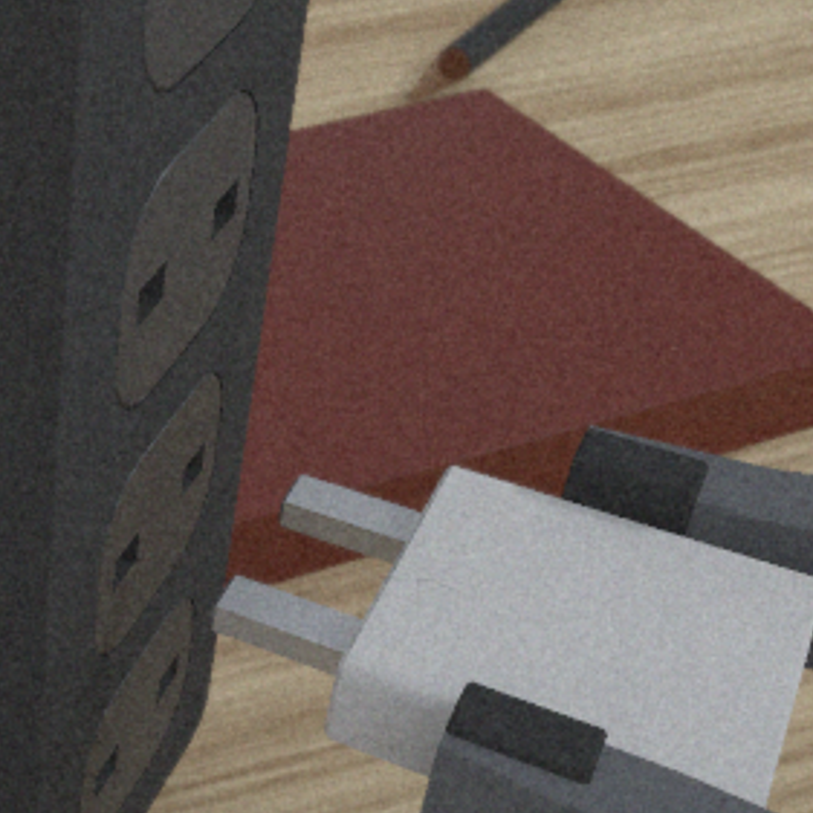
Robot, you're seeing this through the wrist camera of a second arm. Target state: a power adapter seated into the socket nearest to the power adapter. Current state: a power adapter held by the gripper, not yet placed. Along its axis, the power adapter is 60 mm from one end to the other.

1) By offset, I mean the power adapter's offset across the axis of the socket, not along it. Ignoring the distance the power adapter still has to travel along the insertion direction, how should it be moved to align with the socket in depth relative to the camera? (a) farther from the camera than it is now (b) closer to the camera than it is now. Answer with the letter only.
a
